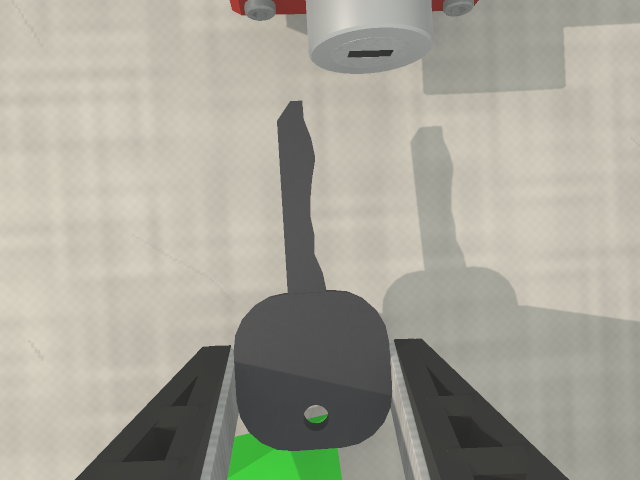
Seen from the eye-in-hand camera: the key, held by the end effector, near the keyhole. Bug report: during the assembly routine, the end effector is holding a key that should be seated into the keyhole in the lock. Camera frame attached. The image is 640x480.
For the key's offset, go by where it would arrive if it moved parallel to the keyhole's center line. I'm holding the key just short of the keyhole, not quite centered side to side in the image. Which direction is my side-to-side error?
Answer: Leftward.
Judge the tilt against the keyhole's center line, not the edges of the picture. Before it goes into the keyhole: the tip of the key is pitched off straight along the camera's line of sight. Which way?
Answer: Away from the lens
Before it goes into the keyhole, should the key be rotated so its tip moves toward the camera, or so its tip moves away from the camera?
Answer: It should be rotated so its tip moves toward the camera.
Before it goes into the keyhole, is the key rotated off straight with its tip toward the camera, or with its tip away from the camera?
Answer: It's rotated with its tip away from the camera.
